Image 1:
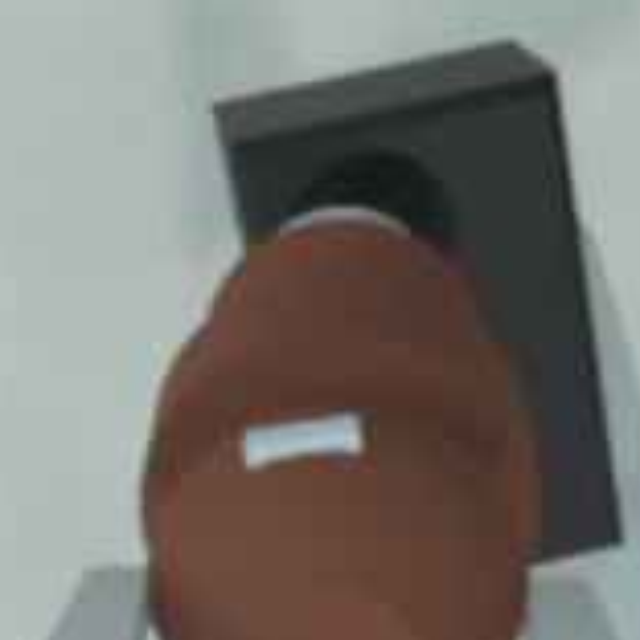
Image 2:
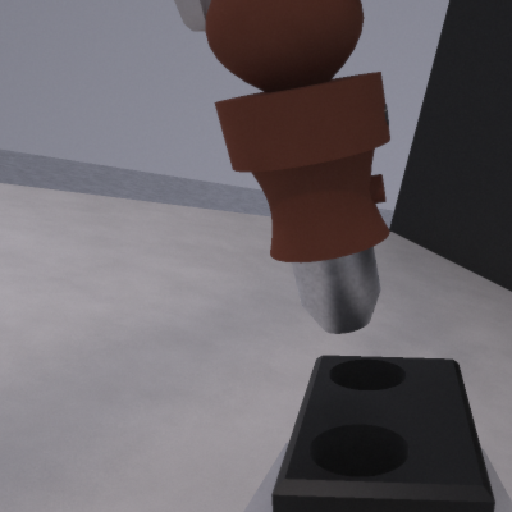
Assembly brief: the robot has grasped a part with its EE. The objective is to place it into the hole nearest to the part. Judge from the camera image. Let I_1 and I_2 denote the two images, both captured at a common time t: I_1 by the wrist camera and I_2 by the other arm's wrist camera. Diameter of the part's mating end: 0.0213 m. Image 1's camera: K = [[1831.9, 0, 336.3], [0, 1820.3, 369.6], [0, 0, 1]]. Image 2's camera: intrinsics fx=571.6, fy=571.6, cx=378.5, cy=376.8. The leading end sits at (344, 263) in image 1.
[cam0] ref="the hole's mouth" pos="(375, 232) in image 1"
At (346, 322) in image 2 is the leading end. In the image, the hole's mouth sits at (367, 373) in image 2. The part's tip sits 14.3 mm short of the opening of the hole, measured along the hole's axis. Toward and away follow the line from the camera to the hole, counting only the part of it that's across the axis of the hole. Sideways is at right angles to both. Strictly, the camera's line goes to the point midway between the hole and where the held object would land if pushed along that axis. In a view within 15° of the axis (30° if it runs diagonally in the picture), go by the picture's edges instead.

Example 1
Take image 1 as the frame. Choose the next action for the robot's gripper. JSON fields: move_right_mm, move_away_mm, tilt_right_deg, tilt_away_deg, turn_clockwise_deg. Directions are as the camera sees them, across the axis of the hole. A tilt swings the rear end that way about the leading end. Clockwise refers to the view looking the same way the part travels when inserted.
{"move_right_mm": 5.2, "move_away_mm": 3.2, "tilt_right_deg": 11, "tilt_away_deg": -2, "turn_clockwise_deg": 0}

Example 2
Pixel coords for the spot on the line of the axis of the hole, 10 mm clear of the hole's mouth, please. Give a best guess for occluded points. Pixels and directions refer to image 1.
(388, 253)

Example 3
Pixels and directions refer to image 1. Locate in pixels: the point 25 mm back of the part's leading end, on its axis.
(342, 355)

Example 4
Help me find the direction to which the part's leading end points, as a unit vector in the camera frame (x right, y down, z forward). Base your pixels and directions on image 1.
[0.01, -0.46, 0.89]

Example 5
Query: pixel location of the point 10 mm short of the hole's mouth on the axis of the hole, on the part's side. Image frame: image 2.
(368, 340)

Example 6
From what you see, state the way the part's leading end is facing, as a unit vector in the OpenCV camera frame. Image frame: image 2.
[0.16, 0.86, 0.48]

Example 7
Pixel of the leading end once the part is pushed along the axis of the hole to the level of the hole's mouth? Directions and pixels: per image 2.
(346, 371)

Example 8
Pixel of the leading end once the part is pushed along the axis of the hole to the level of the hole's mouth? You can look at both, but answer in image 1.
(328, 232)

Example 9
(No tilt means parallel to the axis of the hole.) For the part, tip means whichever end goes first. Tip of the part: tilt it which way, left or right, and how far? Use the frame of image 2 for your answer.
10.6° to the left

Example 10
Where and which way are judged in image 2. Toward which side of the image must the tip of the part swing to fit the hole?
Left
